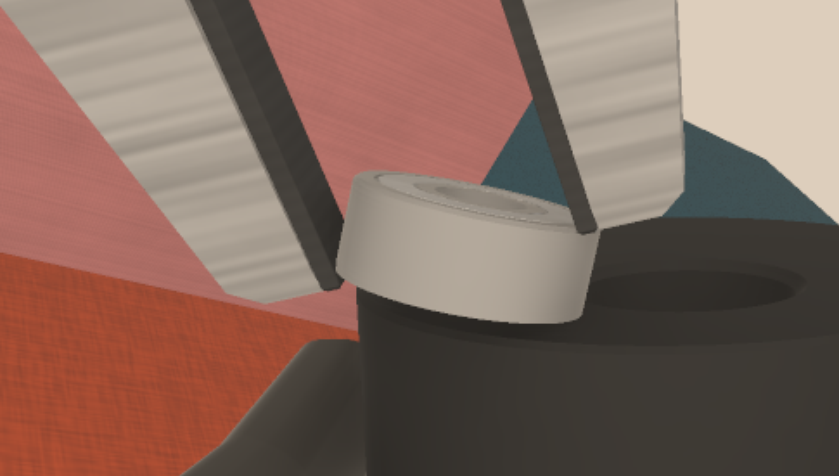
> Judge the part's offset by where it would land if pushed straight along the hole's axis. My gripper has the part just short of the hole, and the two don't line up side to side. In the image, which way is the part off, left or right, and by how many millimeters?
Left, 15.9 mm
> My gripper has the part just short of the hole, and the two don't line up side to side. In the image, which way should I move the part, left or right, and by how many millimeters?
Right, 15.9 mm
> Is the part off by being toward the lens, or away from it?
Toward the lens, 9.0 mm.
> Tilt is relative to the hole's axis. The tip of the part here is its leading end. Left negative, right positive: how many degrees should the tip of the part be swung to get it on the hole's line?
14°
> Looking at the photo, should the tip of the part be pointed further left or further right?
It should be pointed further right.
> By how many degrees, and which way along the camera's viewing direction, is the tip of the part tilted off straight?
2° toward the camera
